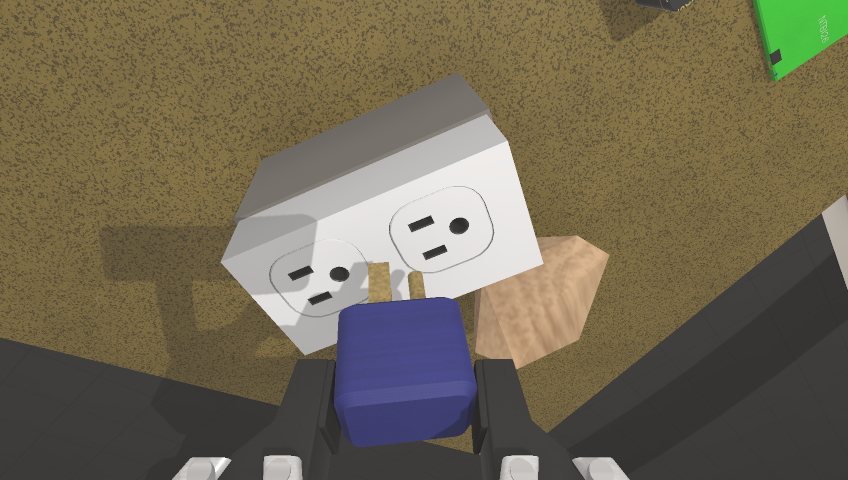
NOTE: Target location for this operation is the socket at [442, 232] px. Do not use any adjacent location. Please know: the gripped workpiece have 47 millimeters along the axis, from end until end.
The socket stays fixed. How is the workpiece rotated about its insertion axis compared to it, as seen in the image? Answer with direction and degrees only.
clockwise 20.6 degrees
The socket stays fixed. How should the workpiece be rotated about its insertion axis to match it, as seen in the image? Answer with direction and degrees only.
counterclockwise 20.6 degrees
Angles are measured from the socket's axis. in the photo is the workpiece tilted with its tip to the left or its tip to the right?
right
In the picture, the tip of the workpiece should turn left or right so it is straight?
left
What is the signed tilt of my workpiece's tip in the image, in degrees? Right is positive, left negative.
2.1°
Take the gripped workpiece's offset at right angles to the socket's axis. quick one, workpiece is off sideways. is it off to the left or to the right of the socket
to the left
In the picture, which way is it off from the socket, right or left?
left
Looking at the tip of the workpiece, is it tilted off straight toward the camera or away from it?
Toward
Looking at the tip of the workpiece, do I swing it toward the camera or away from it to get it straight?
Away
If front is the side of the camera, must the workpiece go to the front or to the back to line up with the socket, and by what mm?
To the front, 6 mm.
